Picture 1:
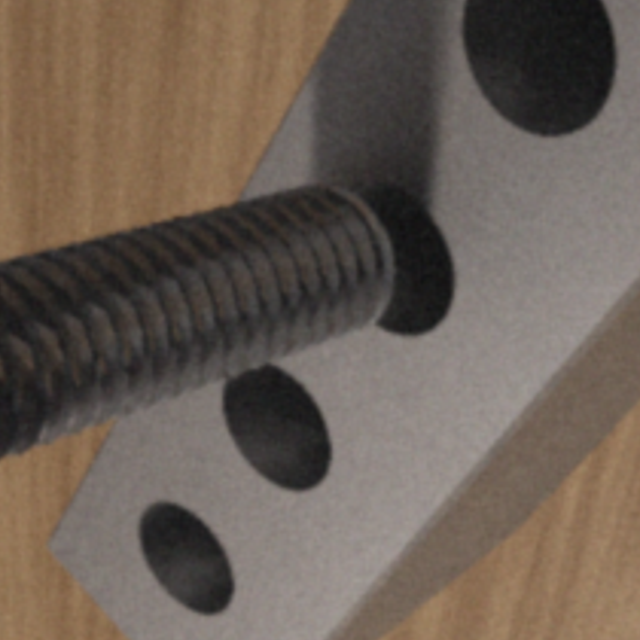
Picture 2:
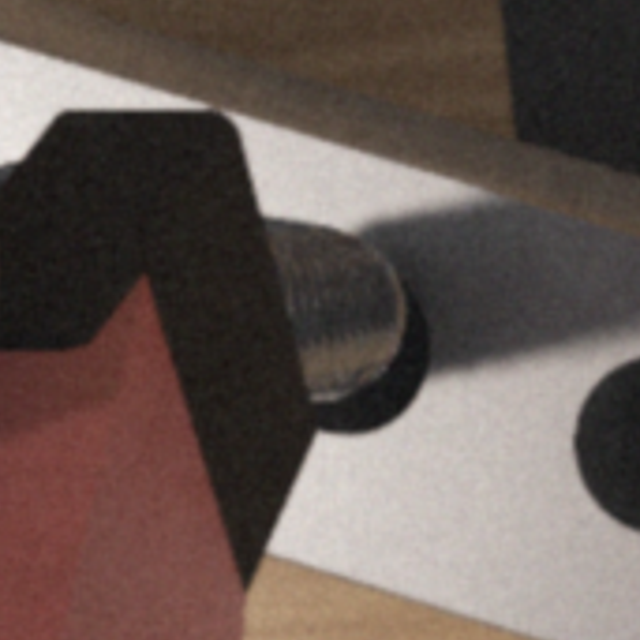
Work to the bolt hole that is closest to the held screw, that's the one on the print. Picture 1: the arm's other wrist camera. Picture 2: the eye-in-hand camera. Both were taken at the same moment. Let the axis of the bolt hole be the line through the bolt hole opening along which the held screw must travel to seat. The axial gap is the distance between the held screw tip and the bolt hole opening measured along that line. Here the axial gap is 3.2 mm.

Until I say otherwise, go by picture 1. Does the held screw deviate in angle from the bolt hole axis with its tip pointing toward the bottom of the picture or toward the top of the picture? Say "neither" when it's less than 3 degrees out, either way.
Down
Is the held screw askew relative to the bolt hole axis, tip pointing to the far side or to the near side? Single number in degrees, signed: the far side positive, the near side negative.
2
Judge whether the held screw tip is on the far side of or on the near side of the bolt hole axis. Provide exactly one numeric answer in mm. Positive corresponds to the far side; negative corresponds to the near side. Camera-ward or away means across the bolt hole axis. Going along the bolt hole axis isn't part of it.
2
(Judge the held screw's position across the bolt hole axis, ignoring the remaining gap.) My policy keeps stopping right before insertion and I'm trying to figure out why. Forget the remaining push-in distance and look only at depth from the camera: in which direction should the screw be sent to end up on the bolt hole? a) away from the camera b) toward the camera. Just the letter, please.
b
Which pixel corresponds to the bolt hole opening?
(389, 260)
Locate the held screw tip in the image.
(339, 257)
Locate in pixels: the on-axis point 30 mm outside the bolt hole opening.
(100, 411)
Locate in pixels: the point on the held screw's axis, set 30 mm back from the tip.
(17, 354)
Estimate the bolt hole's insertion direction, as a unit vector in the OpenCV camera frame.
[0.52, -0.44, 0.73]
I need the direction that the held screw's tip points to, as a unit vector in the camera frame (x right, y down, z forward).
[0.54, -0.33, 0.77]
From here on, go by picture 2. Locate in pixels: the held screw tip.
(322, 313)
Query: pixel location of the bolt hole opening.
(343, 346)
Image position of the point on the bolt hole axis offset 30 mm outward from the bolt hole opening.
(109, 383)
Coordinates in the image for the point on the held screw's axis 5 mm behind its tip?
(296, 311)
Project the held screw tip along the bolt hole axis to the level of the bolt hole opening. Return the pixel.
(342, 310)
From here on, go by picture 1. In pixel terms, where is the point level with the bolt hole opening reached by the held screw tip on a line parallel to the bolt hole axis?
(365, 243)
